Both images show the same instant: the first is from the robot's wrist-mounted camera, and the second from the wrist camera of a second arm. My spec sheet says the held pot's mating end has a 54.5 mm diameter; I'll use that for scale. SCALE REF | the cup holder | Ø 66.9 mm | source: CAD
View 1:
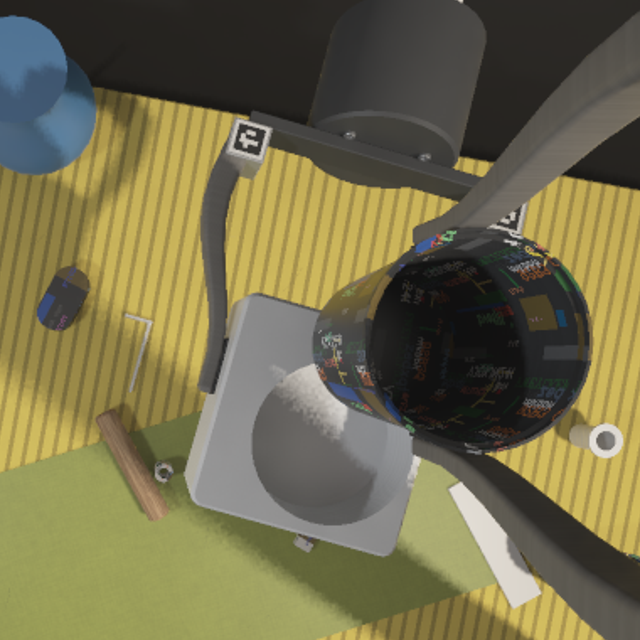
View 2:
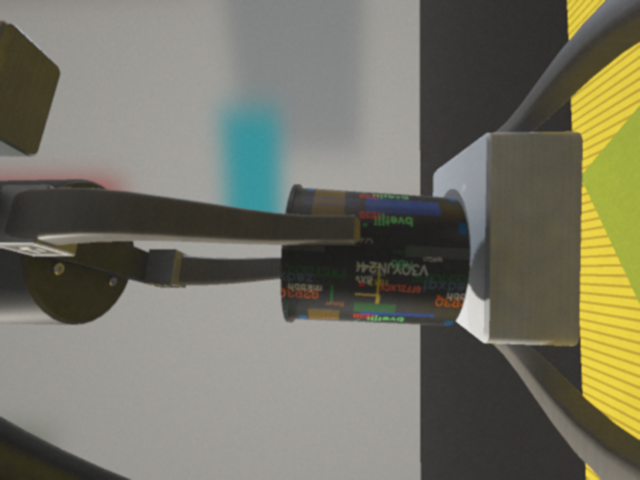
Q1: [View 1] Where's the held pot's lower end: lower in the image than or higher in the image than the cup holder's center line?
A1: Higher
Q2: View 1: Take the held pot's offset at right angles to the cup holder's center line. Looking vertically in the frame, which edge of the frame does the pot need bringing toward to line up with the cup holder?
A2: The bottom edge
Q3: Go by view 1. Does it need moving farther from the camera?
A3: No.
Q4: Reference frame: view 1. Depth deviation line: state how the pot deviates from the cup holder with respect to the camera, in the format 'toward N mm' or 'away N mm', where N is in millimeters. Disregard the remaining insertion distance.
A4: away 5 mm
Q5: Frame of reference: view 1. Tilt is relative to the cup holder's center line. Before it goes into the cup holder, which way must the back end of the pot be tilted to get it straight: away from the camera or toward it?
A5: The back end must be tilted 2.3° away from the camera.
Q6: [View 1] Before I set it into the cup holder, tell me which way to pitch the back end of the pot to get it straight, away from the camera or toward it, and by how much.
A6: Away from the camera by 2.3°
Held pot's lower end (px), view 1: (383, 345)
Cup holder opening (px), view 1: (333, 443)
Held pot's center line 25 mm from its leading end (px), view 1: (411, 344)
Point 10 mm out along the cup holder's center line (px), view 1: (341, 448)
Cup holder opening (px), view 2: (449, 249)
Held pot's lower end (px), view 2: (447, 261)
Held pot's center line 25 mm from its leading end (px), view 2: (388, 257)
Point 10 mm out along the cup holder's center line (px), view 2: (430, 249)
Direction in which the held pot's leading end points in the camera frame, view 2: [1.00, 0.05, -0.07]
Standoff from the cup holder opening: 1.3 cm
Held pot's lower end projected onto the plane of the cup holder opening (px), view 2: (478, 261)
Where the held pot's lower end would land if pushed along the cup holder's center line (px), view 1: (370, 345)
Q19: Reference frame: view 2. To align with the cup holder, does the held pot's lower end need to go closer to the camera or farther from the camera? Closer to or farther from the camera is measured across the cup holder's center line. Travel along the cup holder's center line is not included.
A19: Farther
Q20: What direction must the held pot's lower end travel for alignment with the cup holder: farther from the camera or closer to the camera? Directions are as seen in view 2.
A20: Farther
